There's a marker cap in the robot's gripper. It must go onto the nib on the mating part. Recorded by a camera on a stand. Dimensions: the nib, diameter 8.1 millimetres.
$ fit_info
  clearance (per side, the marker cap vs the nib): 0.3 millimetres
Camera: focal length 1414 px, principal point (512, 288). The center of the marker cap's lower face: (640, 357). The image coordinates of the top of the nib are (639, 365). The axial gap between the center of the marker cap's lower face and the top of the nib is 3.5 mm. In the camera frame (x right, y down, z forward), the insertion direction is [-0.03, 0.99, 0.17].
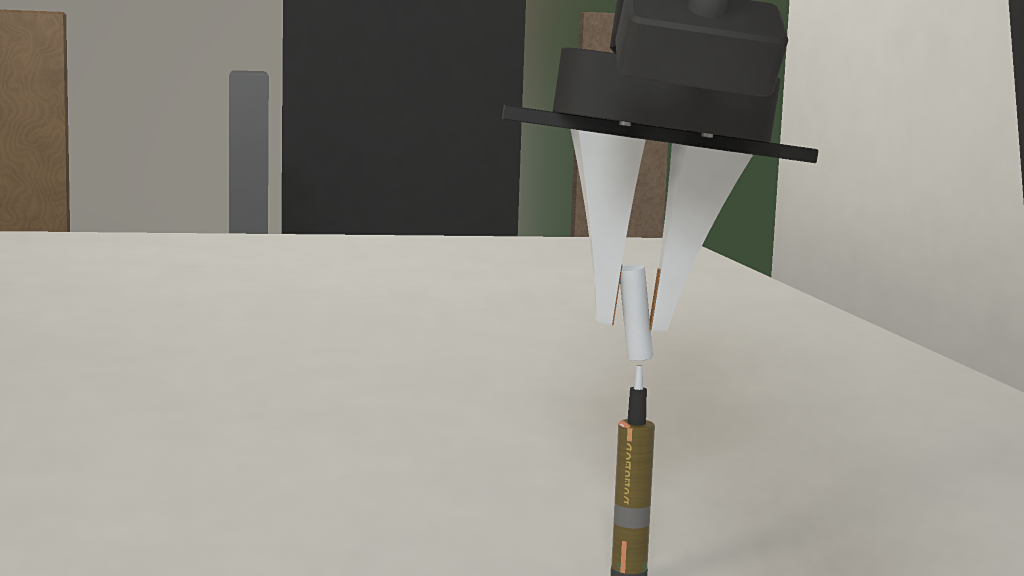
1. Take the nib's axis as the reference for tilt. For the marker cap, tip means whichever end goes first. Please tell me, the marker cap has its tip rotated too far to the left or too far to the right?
Too far to the right.
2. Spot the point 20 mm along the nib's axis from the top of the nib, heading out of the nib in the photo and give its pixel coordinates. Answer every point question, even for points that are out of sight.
(641, 319)
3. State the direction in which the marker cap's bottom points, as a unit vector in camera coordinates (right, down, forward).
[0.11, 0.97, 0.22]
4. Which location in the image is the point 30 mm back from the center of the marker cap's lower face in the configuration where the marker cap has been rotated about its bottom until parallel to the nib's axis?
(643, 288)
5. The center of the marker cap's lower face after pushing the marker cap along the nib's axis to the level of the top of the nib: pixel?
(639, 365)
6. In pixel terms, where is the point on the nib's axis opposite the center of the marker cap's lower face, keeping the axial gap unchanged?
(640, 357)
